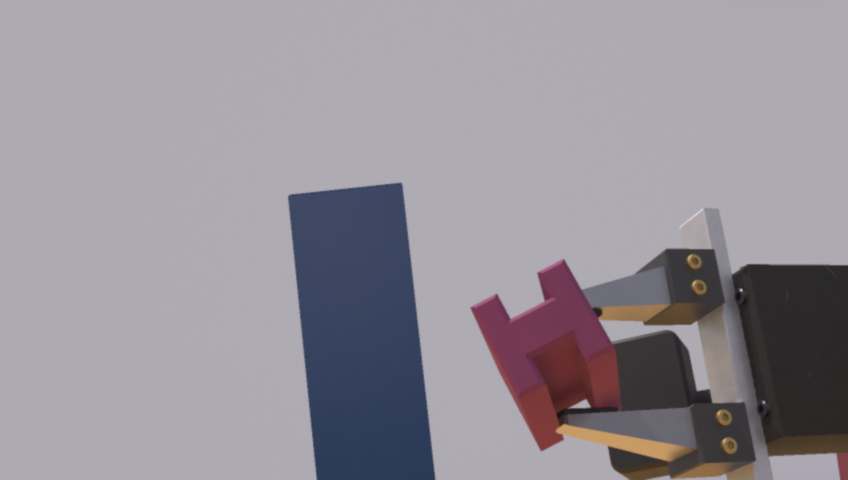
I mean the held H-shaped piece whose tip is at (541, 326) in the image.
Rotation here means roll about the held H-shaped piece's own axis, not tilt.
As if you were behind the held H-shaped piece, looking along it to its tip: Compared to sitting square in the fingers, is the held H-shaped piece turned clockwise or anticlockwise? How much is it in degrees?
clockwise, 20 degrees
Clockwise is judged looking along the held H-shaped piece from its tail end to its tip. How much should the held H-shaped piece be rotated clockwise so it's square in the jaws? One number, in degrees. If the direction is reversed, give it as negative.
-20
